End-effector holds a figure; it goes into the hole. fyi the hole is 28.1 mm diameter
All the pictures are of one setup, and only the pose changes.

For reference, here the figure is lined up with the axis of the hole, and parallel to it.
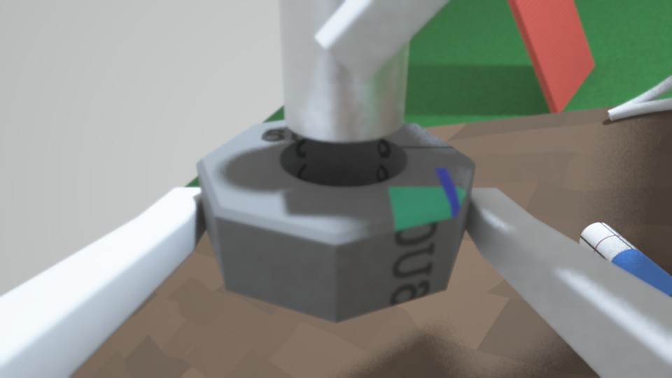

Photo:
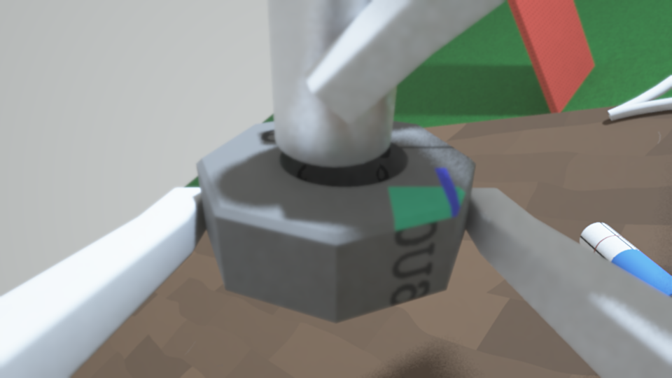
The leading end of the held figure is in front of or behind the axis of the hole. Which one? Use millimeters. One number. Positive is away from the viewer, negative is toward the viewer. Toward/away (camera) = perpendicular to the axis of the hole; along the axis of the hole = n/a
0.3
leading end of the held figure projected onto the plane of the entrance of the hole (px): (333, 156)
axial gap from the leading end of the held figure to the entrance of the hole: 4.5 mm

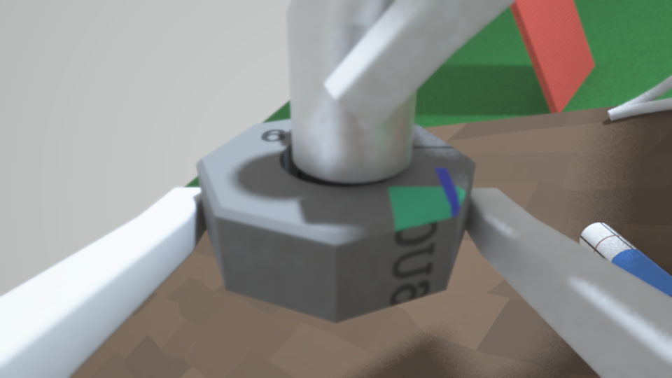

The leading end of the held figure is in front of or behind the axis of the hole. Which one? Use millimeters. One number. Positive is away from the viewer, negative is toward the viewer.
-3.2
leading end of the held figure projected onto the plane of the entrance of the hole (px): (351, 163)
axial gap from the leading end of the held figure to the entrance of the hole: 1.4 mm

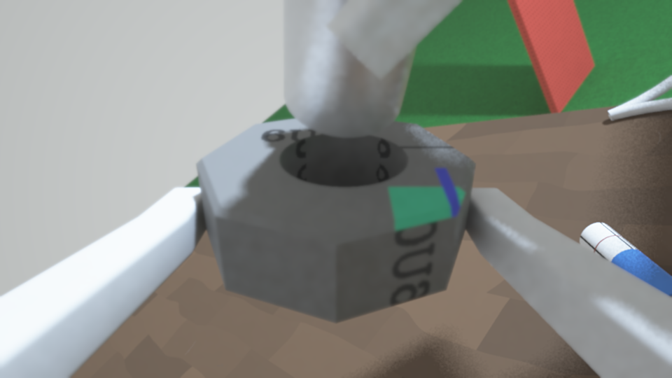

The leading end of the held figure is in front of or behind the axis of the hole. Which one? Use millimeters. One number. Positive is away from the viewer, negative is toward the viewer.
2.5
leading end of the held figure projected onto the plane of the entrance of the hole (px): (342, 152)
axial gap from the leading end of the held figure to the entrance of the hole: 12.8 mm

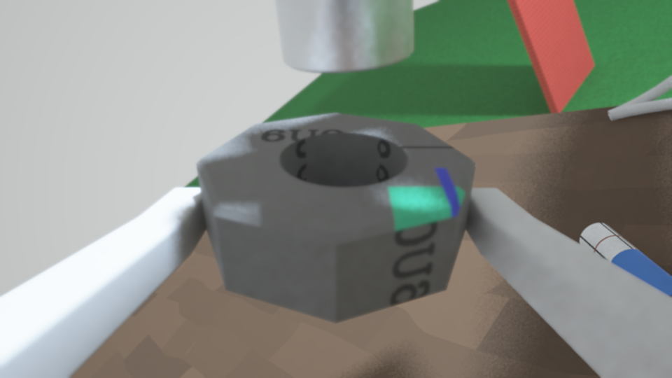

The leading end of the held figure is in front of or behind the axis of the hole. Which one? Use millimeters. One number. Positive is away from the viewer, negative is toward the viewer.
-2.7
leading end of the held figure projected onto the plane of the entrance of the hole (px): (346, 162)
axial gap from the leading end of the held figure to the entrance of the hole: 22.6 mm

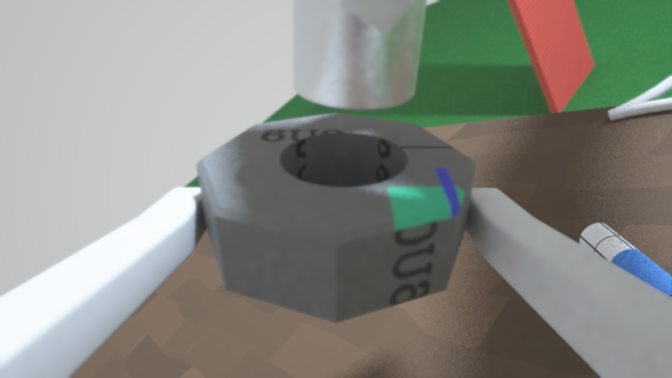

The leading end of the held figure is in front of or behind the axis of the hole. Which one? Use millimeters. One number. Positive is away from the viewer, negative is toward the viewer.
0.4
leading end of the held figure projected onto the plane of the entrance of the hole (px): (352, 156)
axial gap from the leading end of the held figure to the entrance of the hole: 15.1 mm

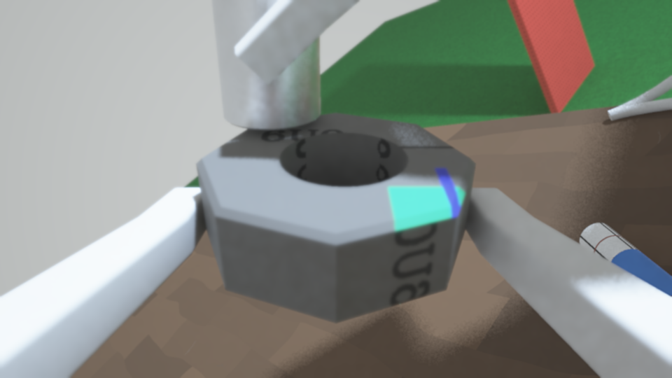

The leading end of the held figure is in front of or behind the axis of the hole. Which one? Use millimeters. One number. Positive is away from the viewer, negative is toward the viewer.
23.6
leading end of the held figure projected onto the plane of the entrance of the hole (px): (273, 120)
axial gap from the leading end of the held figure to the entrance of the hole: 1.6 mm

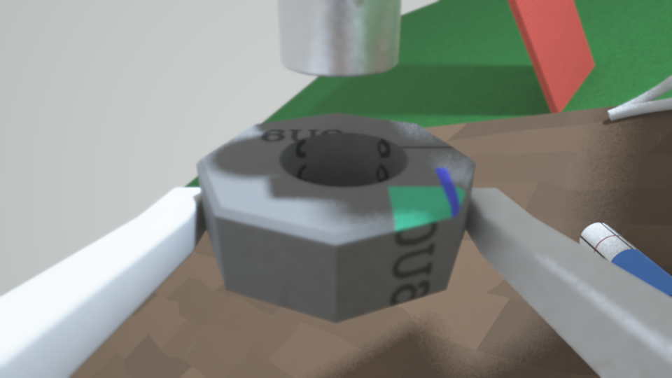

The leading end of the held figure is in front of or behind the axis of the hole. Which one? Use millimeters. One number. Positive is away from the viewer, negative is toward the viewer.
7.0
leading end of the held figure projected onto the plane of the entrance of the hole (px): (338, 144)
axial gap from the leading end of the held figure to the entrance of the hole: 18.9 mm
